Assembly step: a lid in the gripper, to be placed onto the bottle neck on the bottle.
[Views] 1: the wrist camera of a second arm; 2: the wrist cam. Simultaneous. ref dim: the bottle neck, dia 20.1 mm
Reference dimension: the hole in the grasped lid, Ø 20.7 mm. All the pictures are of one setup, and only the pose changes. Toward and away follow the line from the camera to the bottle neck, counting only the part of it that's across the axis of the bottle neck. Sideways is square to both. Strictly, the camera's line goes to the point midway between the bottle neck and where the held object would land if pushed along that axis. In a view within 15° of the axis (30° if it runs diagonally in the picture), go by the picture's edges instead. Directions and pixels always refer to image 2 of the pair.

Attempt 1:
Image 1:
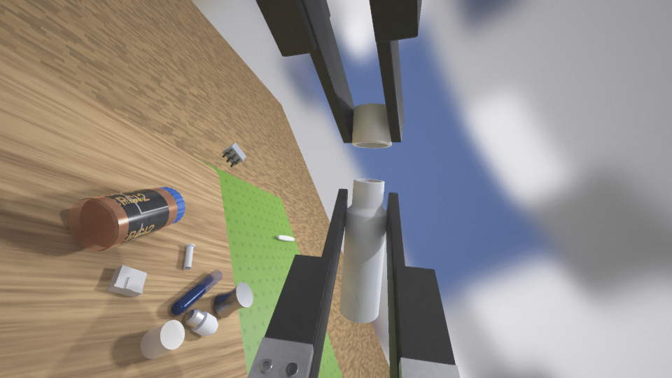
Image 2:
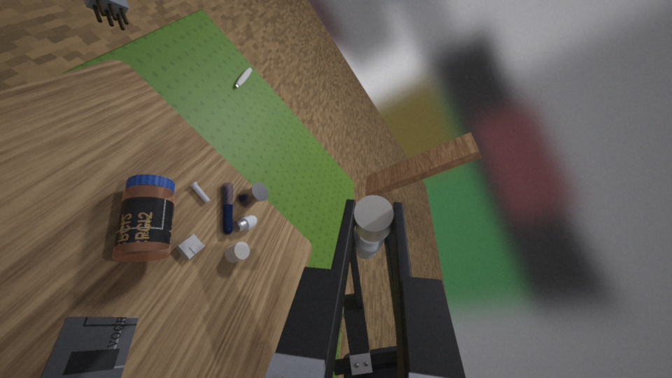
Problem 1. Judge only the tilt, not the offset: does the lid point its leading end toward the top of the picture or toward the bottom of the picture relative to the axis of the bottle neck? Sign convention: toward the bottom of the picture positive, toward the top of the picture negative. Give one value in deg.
8
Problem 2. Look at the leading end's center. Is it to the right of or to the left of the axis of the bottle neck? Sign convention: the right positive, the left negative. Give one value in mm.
0.0
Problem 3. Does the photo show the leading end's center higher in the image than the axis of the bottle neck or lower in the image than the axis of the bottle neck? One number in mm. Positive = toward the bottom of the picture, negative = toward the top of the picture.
-0.1
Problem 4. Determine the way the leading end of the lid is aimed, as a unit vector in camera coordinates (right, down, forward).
[0.09, 0.48, 0.87]

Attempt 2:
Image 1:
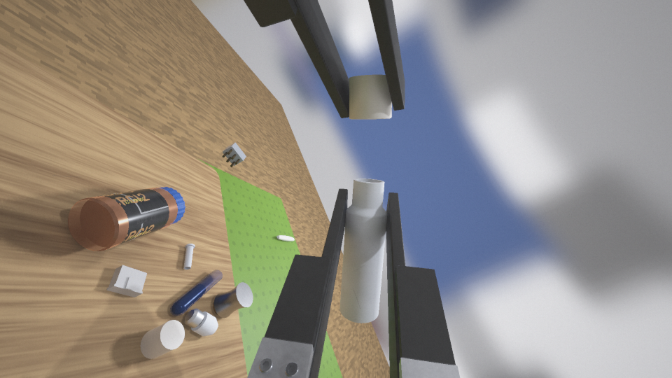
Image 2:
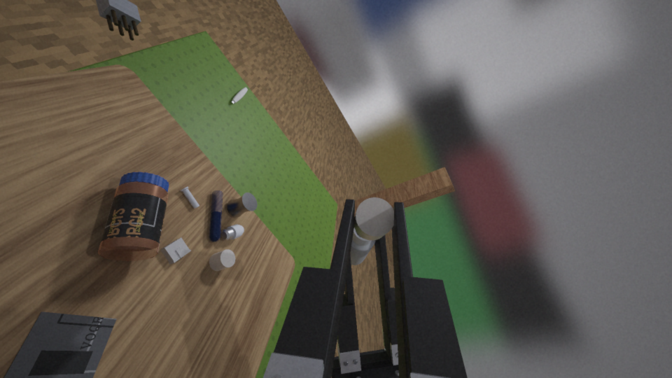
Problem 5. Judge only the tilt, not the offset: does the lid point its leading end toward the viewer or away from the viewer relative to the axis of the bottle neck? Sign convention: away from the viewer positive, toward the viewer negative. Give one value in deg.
9
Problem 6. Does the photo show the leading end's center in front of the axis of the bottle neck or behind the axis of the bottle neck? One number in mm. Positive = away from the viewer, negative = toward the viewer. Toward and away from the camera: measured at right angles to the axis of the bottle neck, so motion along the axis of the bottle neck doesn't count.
-7.3
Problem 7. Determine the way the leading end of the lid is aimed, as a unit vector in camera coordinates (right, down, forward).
[-0.01, 0.31, 0.95]

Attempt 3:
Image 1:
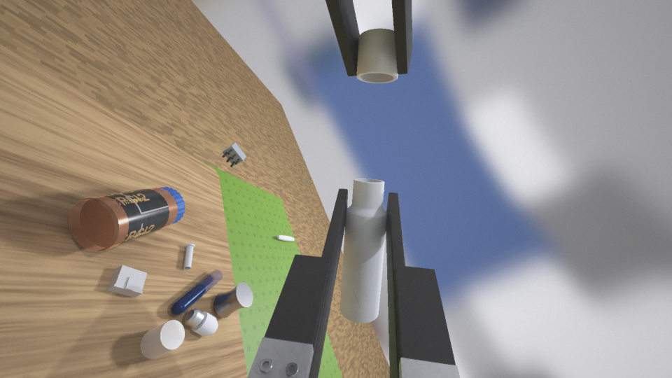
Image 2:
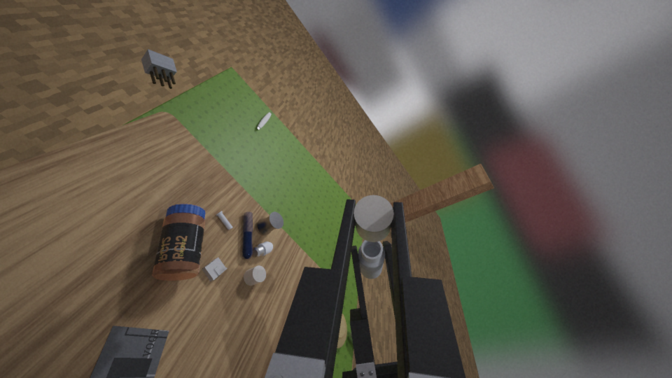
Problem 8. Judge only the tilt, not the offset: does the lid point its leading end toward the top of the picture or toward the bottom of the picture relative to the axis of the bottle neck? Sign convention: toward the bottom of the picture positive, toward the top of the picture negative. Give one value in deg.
0
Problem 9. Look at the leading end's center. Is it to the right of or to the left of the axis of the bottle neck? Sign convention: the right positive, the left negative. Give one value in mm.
0.0
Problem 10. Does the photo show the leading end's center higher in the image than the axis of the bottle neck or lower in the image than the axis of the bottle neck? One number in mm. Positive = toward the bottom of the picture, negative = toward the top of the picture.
0.0
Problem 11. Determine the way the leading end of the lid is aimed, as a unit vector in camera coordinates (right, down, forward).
[0.09, 0.48, 0.87]

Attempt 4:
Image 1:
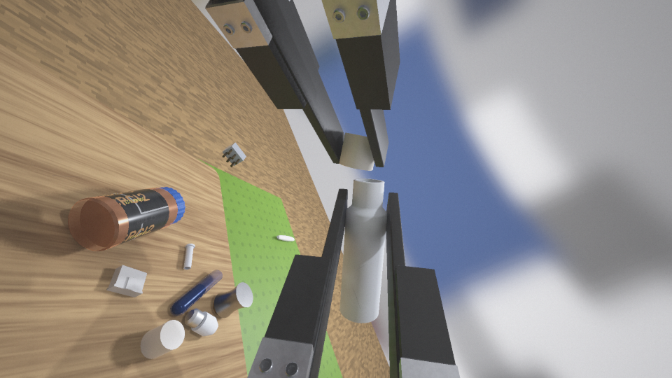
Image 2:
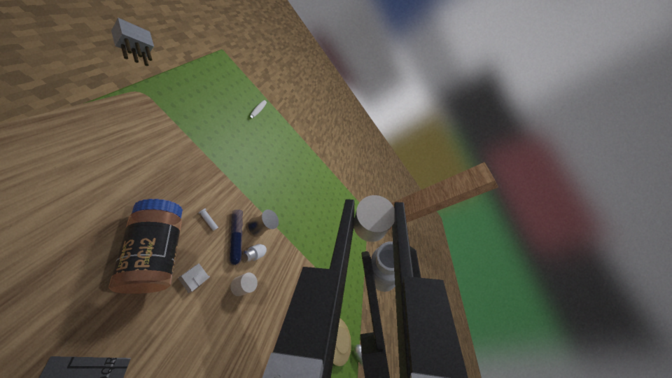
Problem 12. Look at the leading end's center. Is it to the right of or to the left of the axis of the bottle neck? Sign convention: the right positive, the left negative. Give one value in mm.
-17.2
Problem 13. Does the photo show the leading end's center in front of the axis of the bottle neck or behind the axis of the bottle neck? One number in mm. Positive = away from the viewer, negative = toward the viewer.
17.3
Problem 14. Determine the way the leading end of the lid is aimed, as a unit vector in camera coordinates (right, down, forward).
[-0.05, 0.46, 0.89]

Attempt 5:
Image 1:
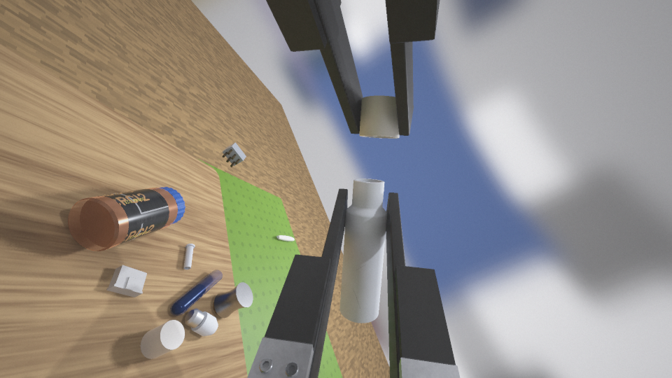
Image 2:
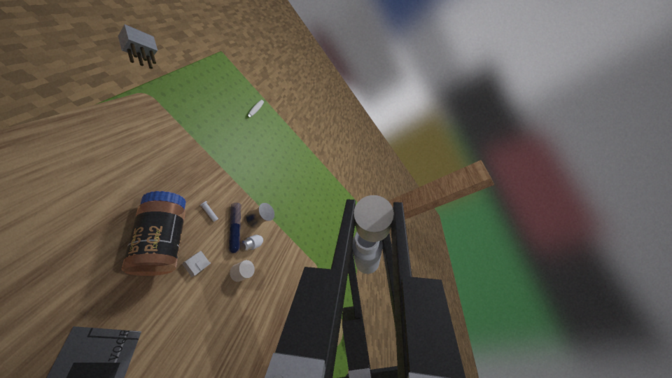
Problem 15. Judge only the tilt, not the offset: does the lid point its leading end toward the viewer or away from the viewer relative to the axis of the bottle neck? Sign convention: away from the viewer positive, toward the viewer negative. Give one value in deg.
0
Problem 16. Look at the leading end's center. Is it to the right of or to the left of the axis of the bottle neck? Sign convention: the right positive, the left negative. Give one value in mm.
4.0
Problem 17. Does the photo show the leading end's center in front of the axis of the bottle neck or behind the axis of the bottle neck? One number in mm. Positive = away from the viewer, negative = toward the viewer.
1.2
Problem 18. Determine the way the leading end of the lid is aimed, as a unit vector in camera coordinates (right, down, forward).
[0.09, 0.47, 0.88]
